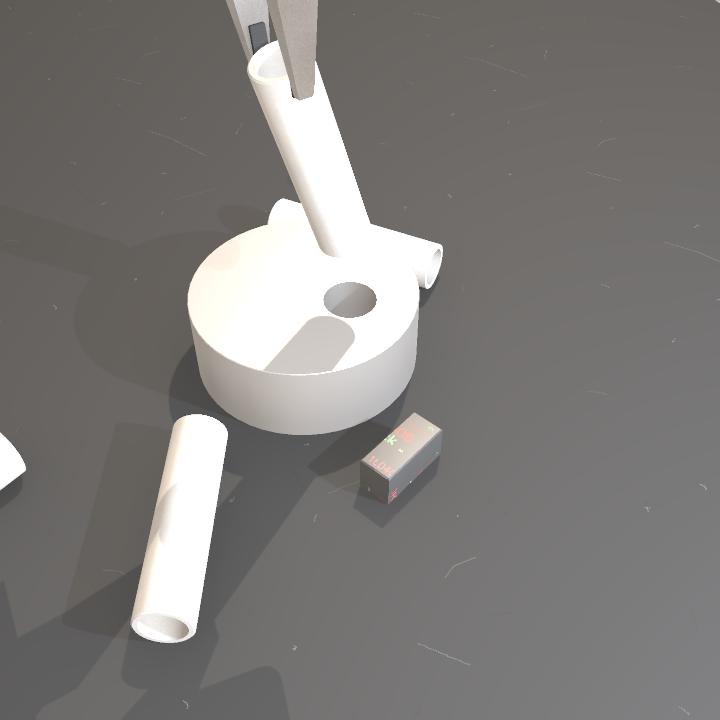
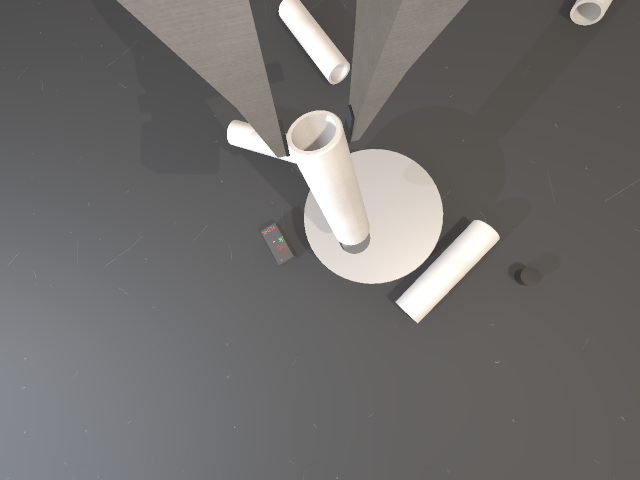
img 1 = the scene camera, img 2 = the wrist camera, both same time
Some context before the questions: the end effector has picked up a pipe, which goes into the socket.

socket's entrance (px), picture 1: (350, 299)
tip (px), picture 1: (344, 236)
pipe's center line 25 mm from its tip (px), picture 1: (329, 195)
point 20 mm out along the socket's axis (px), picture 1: (349, 266)
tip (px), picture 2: (351, 228)
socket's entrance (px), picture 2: (354, 238)
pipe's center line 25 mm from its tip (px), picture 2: (344, 210)
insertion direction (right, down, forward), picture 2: [0.19, 0.13, 0.97]
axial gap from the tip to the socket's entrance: 36.1 mm
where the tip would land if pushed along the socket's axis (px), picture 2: (355, 236)
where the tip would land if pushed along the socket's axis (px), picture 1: (346, 298)
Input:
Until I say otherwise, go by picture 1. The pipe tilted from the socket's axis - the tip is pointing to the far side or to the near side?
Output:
far side
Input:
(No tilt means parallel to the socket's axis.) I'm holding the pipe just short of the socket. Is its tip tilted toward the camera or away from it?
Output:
Away from the camera.
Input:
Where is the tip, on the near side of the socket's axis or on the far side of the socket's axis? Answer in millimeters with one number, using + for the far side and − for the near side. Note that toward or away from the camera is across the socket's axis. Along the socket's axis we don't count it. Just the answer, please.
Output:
0.7
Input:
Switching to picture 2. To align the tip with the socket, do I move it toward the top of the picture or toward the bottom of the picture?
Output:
down
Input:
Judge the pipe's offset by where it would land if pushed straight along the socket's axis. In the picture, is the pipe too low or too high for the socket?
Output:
It's too high in the picture.
